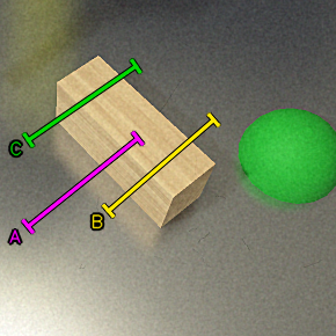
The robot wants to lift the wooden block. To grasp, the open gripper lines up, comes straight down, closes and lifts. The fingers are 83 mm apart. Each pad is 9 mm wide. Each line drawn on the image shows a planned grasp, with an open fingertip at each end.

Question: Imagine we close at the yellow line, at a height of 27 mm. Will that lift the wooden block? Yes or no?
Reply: Yes
